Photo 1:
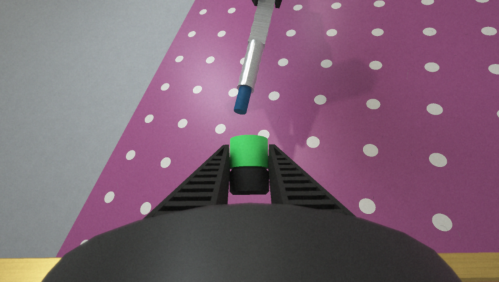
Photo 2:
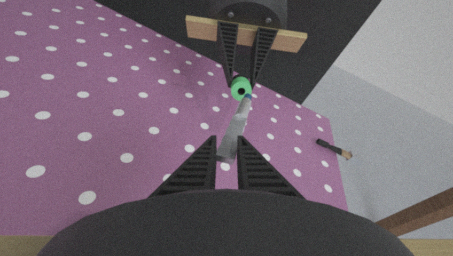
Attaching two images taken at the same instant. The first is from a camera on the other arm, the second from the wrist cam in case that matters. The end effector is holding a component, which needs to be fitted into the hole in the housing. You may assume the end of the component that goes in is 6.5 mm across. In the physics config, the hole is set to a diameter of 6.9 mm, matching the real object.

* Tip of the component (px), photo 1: (239, 111)
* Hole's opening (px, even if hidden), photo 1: (248, 139)
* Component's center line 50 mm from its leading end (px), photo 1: (259, 29)
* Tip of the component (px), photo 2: (247, 96)
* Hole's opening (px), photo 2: (241, 91)
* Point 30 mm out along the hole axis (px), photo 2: (243, 105)
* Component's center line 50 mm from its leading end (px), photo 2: (236, 127)
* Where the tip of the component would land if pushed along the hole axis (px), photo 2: (246, 90)
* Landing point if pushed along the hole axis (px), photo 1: (239, 139)
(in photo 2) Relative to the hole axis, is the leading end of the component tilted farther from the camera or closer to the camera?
Farther
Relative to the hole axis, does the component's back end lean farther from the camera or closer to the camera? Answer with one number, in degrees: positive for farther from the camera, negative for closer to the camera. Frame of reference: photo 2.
-3
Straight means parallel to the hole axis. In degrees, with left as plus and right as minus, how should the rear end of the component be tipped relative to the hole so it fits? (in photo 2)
-12°
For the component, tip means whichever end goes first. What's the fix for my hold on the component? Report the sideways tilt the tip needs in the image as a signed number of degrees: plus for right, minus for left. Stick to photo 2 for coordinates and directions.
-12°
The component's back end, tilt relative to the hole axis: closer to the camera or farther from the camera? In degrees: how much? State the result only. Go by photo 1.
Farther, 1°
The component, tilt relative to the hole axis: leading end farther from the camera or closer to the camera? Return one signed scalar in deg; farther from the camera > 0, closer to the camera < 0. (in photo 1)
-1
